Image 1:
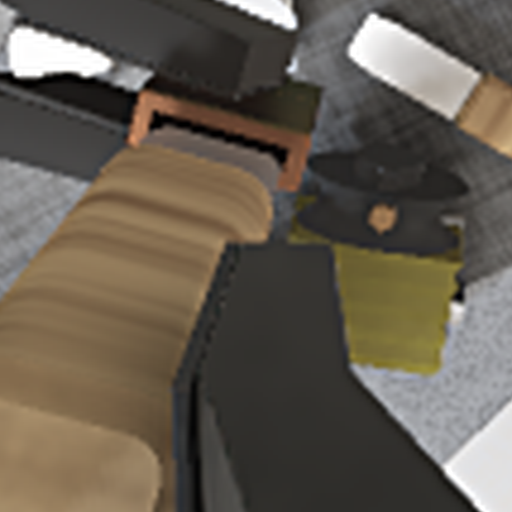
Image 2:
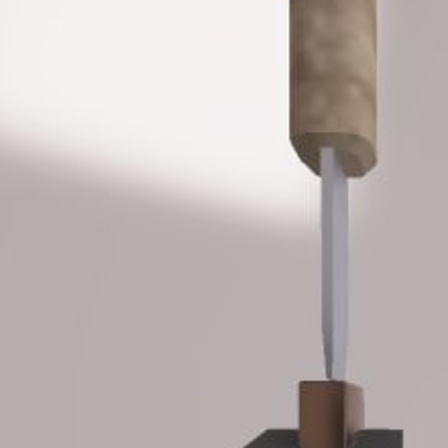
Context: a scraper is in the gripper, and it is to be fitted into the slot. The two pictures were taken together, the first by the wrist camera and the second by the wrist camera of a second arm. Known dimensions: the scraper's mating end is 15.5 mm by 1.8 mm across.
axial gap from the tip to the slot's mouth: 0.6 mm
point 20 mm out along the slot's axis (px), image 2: (333, 260)
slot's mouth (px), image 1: (218, 140)
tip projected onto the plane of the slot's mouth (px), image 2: (335, 384)
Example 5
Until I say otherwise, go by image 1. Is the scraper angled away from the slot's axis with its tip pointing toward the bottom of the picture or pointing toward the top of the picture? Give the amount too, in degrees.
0°
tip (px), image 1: (219, 144)
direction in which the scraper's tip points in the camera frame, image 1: [-0.01, -0.26, 0.97]
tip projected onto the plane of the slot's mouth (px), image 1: (220, 143)
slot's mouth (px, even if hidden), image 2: (333, 384)
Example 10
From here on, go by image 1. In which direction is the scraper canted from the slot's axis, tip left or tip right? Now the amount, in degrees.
0°
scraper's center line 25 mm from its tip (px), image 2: (335, 226)
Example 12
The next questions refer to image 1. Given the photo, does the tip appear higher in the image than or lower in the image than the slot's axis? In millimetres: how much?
0.4 mm lower
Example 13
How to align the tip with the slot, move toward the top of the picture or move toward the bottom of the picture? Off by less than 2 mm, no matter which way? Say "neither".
neither
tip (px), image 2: (335, 380)
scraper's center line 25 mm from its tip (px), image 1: (195, 192)
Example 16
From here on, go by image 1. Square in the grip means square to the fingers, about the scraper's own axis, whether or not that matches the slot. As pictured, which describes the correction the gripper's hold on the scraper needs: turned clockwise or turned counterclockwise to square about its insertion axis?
It needs to be turned counterclockwise.
